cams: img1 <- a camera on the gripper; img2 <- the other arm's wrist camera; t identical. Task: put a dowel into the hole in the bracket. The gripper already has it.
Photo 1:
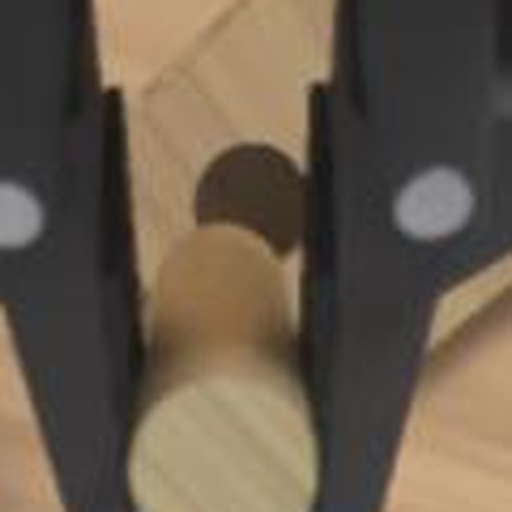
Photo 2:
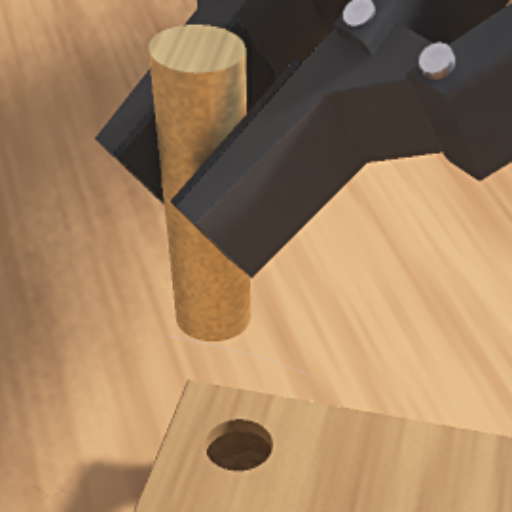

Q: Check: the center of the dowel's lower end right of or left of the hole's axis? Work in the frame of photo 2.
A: left

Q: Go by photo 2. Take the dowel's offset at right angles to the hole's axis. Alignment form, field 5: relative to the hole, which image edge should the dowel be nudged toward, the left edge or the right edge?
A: Right edge

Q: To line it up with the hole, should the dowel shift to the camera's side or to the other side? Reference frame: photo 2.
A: the camera's side

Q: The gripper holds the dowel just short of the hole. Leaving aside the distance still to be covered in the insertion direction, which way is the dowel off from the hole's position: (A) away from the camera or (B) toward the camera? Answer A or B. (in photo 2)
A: A
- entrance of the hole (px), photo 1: [252, 210]
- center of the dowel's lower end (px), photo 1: [220, 298]
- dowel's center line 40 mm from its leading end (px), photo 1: [222, 430]
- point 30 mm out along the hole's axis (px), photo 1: [258, 272]
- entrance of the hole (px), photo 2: [239, 444]
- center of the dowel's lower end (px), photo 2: [213, 315]
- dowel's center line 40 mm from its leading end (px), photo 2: [201, 111]
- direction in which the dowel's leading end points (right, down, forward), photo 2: [-0.08, 0.65, 0.76]
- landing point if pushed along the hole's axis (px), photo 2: [221, 437]
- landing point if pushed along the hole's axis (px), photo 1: [218, 226]
